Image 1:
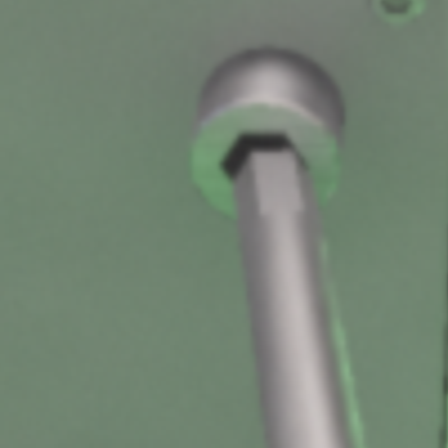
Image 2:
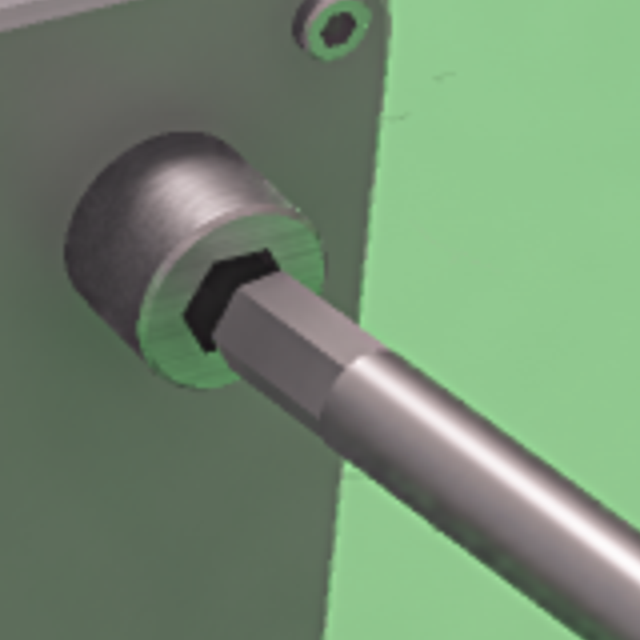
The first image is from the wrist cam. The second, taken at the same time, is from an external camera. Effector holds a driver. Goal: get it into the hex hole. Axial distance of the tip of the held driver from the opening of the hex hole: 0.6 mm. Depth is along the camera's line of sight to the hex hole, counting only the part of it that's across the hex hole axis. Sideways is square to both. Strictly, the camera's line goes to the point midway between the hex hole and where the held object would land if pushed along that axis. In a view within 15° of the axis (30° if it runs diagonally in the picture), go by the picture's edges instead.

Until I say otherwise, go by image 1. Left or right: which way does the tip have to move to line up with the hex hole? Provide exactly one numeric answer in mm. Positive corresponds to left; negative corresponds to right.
1
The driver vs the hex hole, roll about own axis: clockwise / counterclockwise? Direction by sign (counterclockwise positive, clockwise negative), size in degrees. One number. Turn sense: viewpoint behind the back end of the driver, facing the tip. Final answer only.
1
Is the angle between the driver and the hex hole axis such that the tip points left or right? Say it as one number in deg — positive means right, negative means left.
-9
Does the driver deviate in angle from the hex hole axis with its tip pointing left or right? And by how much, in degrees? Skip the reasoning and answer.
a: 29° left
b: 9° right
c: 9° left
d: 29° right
c
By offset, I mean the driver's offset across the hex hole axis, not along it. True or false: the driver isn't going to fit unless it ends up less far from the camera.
True
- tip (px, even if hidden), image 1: (272, 179)
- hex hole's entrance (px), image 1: (263, 165)
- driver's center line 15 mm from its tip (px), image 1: (288, 280)
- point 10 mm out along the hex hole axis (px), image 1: (254, 230)
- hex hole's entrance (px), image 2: (236, 301)
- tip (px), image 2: (251, 316)
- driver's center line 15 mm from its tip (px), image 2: (422, 444)
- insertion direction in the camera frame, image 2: [-0.40, -0.48, 0.78]
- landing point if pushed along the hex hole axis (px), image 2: (246, 311)
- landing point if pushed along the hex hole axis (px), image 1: (272, 175)
